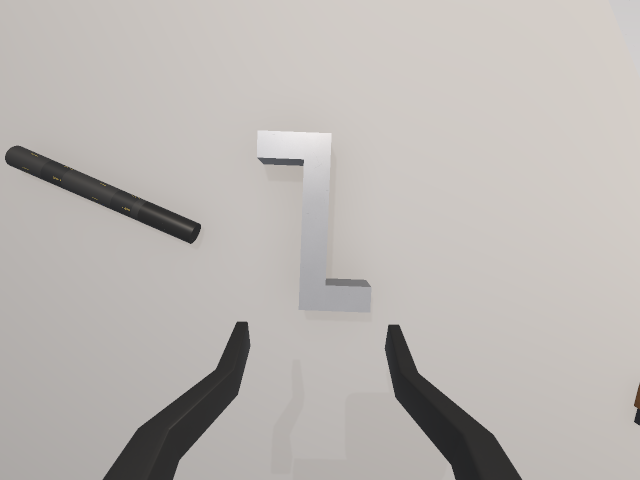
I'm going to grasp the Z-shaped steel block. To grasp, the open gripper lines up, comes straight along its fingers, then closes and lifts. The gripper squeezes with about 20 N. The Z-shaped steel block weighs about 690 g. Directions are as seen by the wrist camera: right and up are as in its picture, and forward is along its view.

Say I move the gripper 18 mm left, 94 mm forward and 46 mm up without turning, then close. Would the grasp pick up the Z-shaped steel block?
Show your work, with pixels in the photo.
Open fingertips: [252, 234] and [335, 236]
Their height above the table: 9 mm
Way in: clear.
The fingers overlap it by 24 mm from their tips.
Width at the pads: 18 mm
Once gripped, the pads press on it head-on.
Weight: about 690 g
Center of mass: [315, 222]
The pads can hold that.
Answer: Yes

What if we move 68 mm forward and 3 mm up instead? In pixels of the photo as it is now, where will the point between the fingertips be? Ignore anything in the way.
[318, 300]

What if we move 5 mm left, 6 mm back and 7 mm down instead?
[306, 355]

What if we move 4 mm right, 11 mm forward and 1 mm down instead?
[327, 331]

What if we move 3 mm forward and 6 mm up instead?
[317, 321]

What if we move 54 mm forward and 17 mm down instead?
[318, 337]

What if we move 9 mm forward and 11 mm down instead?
[317, 354]

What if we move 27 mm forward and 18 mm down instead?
[318, 354]
